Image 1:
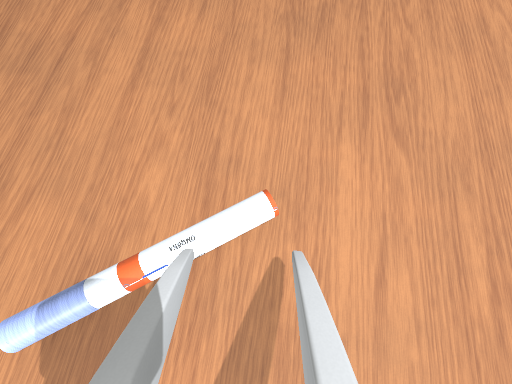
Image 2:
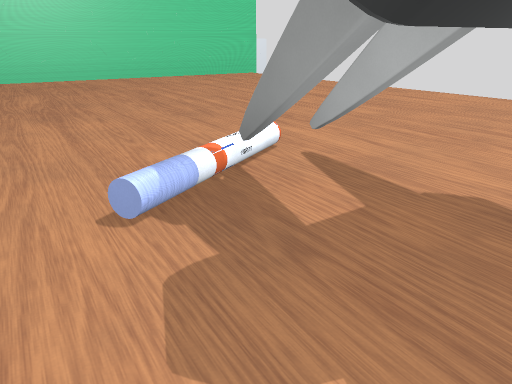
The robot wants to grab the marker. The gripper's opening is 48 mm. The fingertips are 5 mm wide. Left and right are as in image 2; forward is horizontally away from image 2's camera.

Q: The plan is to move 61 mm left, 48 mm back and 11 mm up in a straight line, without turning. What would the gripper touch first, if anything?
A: The marker
